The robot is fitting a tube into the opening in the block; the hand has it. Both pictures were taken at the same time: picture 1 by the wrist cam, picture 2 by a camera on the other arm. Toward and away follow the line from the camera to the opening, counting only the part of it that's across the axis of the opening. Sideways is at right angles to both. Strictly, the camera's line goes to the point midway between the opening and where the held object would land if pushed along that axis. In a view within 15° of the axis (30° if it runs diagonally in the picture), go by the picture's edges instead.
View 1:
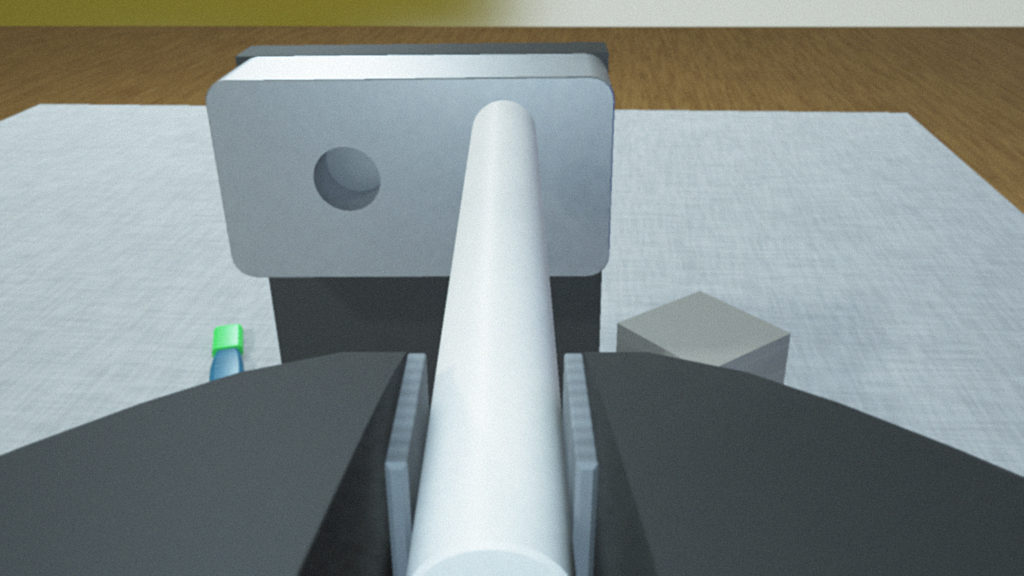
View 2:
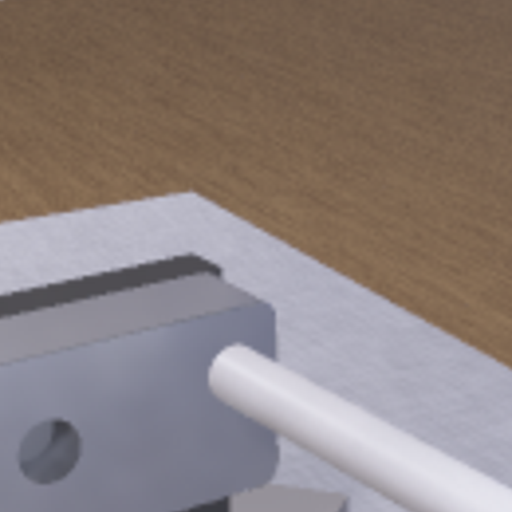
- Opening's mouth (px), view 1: (346, 179)
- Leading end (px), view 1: (504, 132)
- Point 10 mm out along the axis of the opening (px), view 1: (336, 197)
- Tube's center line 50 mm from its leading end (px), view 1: (500, 251)
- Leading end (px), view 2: (233, 373)
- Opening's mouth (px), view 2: (50, 451)
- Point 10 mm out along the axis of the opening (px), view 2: (74, 471)
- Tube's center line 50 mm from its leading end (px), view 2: (407, 471)
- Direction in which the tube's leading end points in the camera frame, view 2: [-0.59, -0.41, 0.69]
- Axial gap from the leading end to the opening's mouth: 15 mm
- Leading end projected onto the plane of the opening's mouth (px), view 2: (191, 347)
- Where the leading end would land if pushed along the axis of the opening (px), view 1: (507, 109)
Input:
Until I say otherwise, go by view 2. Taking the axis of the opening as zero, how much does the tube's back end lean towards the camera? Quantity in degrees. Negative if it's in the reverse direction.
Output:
-1
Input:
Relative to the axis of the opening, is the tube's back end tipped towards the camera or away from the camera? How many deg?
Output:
Away, 1 degree
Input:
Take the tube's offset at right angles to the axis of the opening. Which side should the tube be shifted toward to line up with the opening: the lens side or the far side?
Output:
the lens side
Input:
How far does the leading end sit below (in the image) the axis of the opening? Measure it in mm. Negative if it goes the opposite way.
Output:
-31
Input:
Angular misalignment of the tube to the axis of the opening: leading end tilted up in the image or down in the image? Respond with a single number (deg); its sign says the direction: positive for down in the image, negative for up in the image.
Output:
1
